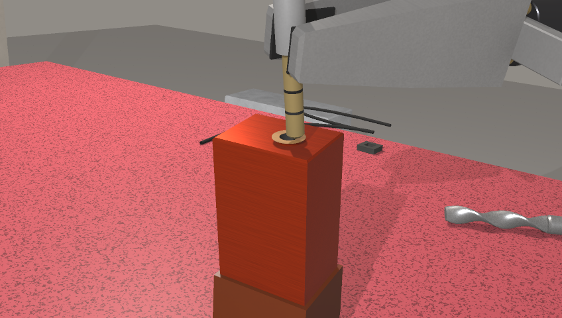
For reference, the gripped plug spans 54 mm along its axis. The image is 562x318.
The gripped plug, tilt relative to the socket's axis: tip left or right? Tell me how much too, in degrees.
Right, 3°
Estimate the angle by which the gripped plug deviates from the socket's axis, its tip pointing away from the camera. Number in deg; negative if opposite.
+1
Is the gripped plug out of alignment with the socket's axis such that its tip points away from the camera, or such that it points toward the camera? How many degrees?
Away, 1°
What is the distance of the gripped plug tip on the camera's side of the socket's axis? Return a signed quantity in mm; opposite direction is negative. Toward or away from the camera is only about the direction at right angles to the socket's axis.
+2.8
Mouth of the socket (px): (288, 136)
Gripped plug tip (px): (295, 135)
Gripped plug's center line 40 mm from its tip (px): (289, 19)
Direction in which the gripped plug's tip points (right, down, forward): [0.06, 0.89, 0.45]
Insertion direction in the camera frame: [0.00, 0.90, 0.44]
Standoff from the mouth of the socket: 1.6 mm
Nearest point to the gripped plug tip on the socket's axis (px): (288, 132)
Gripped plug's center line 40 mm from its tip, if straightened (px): (296, 19)
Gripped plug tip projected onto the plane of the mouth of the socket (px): (295, 140)
